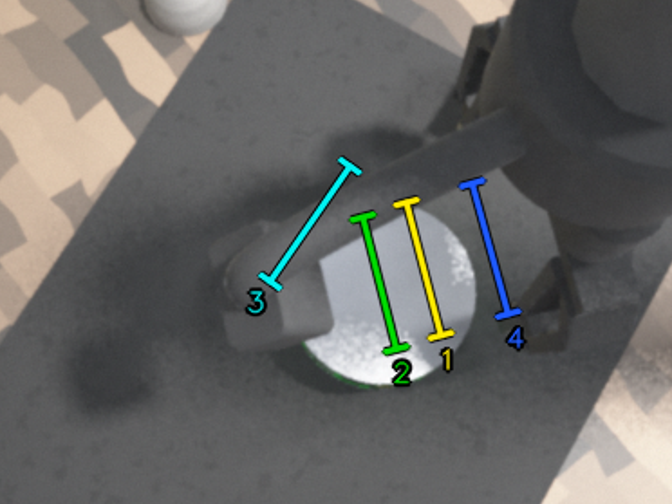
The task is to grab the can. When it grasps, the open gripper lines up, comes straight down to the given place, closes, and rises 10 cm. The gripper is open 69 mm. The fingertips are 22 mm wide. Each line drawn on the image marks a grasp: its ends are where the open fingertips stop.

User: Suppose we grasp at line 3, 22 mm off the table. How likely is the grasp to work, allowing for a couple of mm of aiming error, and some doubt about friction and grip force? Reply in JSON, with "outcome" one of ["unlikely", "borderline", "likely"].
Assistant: {"outcome": "unlikely"}
